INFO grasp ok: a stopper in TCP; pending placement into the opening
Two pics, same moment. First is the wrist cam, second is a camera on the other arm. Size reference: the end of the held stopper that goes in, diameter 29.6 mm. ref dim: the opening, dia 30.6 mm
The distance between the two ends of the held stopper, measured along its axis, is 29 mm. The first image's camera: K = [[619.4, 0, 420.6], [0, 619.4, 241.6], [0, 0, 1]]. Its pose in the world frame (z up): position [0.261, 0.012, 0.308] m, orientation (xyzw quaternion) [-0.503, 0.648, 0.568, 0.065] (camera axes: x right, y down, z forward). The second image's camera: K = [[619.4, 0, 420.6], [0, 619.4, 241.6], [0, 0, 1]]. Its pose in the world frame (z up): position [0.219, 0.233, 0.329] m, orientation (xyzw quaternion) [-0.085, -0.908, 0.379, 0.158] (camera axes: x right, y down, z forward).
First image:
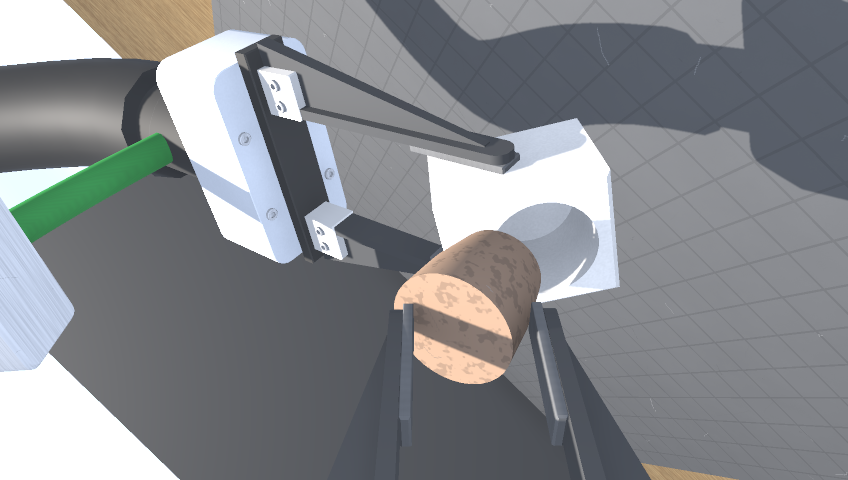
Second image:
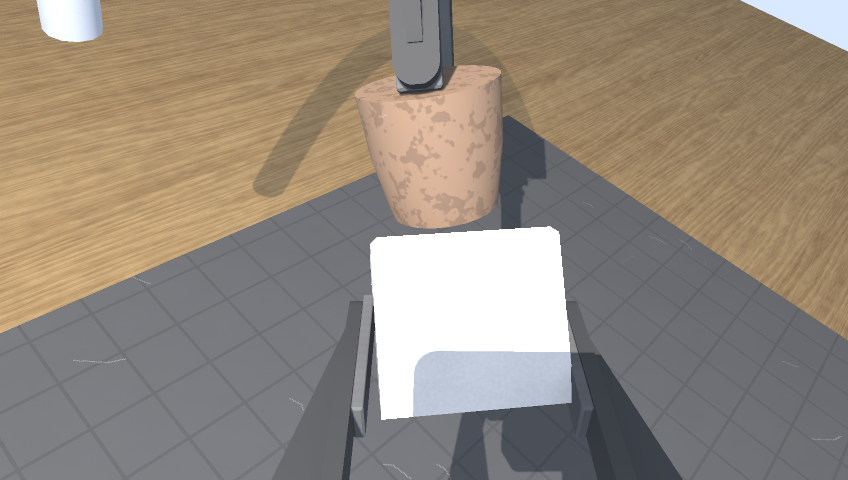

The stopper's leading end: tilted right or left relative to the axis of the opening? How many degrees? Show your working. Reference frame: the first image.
Leading end at (497, 270)
20 mm back along its center line: (466, 310)
If it were straight, that would be at (509, 317)
The difference has a component of 39.2 px left
At about 4.08 px/mm, that's 39.2 / 4.08 = 9.6 mm
Its tail end leans asin(9.6 / 20) = 29° that way, so its leading end points right
So: right, 29°
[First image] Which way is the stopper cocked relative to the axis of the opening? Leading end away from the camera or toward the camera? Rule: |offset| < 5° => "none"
away
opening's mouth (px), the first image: (544, 250)
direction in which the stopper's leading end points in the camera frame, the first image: [0.48, -0.47, 0.74]
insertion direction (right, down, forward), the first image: [-0.03, -0.54, 0.84]
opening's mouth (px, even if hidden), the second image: (449, 243)
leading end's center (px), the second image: (445, 205)
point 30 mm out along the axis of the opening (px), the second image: (440, 128)
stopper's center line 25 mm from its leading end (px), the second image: (429, 99)
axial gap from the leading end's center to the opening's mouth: 7.6 mm
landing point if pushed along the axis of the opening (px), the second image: (447, 238)
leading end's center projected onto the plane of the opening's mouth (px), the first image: (494, 254)
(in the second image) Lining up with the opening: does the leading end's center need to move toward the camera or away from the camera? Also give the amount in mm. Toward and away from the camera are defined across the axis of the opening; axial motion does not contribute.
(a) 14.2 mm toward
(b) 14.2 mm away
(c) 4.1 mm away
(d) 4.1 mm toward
b
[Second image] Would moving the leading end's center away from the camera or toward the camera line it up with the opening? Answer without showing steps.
away
